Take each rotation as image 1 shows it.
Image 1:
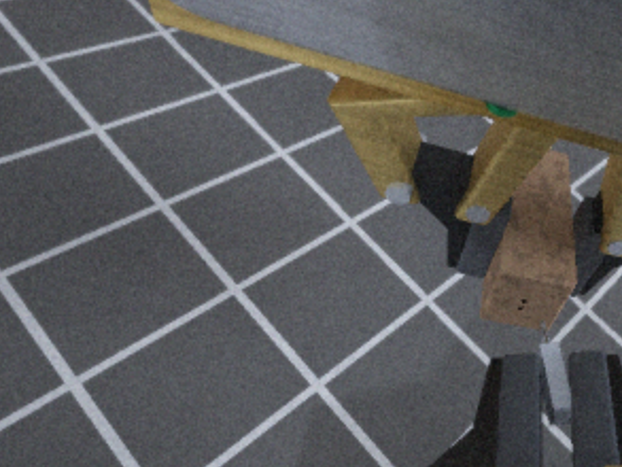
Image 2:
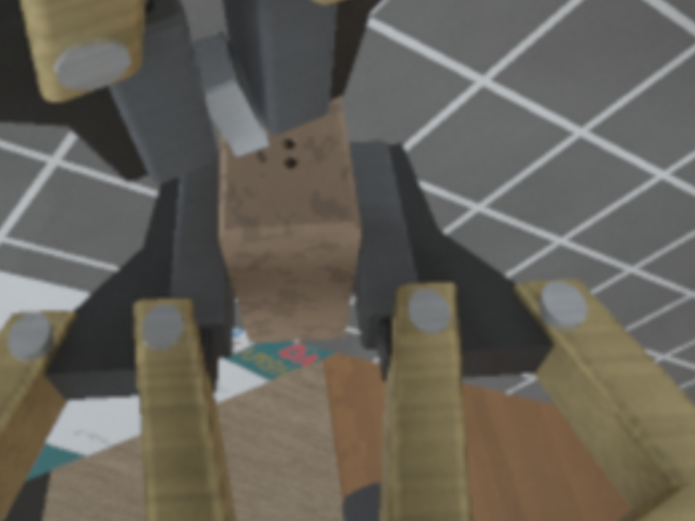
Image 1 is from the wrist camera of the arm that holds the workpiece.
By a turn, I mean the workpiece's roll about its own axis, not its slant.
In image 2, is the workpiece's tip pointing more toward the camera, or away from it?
Away
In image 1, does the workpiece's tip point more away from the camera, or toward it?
Away
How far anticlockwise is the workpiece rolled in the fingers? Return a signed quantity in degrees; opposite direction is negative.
-9
